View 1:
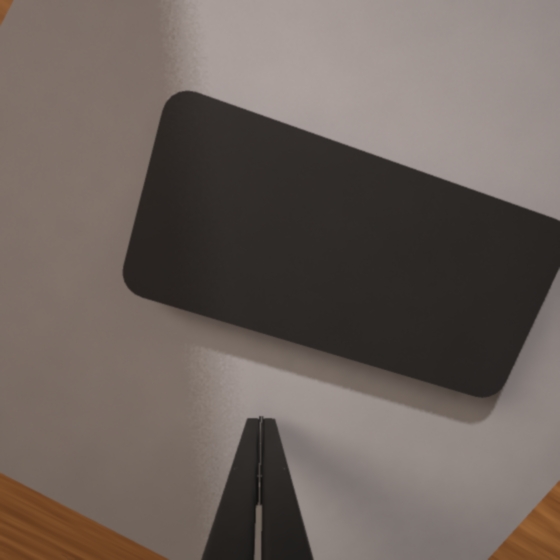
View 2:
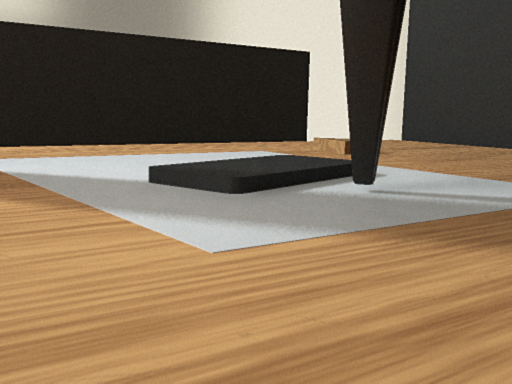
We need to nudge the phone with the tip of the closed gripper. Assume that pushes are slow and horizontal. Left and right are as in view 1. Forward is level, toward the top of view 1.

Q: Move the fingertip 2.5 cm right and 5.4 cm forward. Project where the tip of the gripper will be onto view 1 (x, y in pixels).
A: (326, 293)

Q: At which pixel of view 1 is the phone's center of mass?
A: (346, 256)

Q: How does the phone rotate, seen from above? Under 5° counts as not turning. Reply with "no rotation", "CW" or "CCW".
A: no rotation
